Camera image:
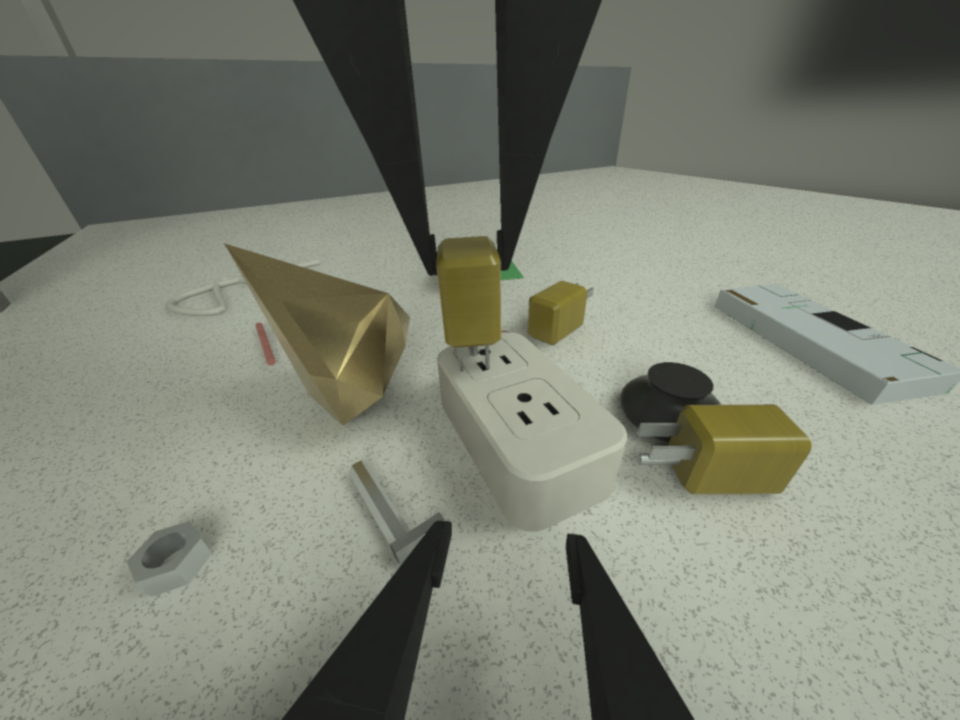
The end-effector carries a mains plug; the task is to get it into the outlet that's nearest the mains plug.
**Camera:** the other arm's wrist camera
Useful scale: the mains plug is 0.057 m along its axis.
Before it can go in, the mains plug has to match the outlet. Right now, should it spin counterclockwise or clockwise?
counterclockwise
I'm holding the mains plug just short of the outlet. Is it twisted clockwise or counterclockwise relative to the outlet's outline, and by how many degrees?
Clockwise, 20 degrees.
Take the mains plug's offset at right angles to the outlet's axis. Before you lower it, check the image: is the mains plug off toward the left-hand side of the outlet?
Yes
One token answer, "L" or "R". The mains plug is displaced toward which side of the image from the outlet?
L
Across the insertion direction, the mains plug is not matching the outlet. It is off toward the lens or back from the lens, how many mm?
Toward the lens, 3.0 mm.
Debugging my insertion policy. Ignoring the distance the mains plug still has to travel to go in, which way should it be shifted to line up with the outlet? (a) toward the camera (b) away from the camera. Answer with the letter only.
b
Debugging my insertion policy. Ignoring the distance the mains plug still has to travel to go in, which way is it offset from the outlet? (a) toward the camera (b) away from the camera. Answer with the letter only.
a
